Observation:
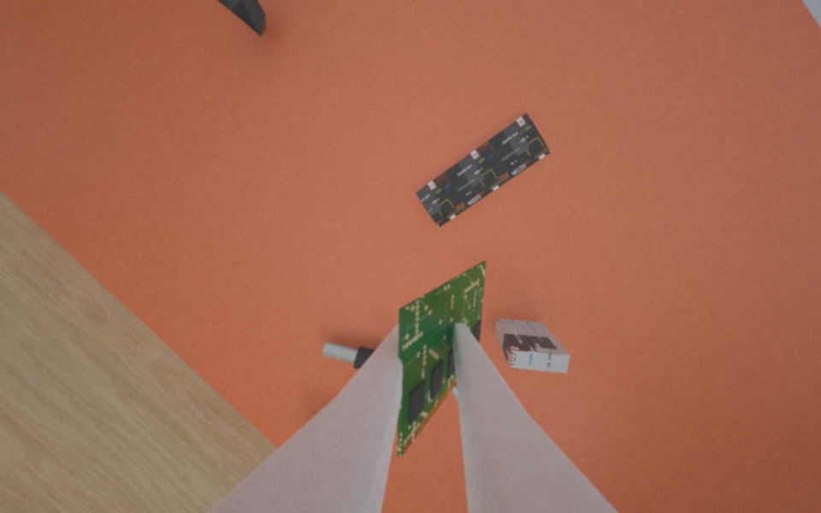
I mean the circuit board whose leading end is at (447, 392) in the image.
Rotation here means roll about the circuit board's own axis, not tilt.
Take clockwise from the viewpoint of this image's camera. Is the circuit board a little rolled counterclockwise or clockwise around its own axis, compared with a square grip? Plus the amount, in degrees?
28° clockwise
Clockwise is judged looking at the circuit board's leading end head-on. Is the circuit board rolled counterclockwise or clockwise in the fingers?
Counterclockwise
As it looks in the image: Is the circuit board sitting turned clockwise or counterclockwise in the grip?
Clockwise
